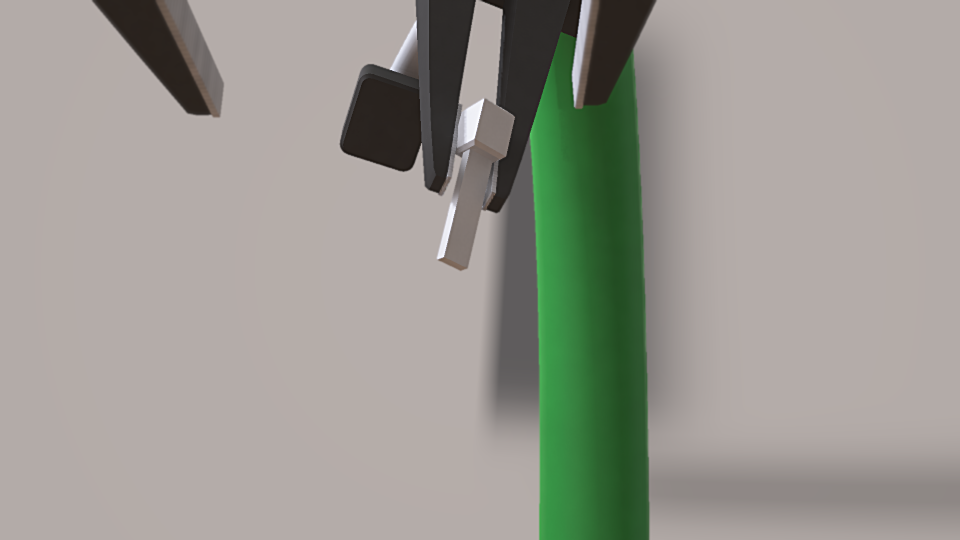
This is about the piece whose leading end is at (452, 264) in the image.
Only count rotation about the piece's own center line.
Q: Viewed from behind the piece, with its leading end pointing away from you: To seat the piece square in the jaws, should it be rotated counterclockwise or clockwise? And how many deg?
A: 18° clockwise
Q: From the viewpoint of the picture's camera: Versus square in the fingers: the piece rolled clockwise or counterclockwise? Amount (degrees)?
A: 18° clockwise
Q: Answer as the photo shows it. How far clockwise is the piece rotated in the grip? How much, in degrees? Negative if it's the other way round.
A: 18
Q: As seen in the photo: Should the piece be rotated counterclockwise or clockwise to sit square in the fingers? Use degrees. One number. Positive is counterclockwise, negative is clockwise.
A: 18
